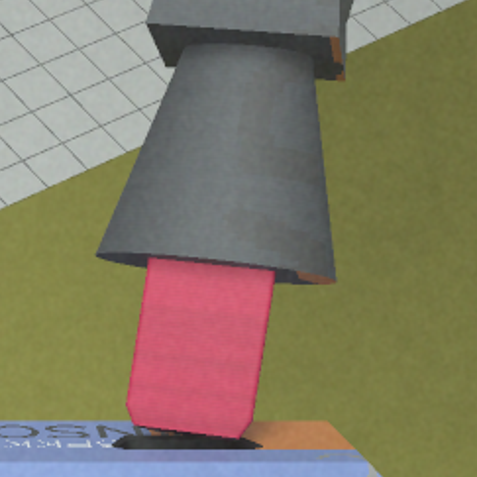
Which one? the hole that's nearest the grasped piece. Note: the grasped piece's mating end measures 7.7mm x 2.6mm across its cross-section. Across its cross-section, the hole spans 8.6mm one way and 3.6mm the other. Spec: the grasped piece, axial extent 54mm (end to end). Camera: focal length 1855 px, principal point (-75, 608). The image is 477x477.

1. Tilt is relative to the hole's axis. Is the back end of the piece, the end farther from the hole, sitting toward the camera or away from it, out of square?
Away from it

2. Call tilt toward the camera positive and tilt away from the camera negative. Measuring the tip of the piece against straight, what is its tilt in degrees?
+17°

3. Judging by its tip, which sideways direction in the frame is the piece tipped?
Left

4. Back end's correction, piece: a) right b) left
b

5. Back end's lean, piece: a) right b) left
a
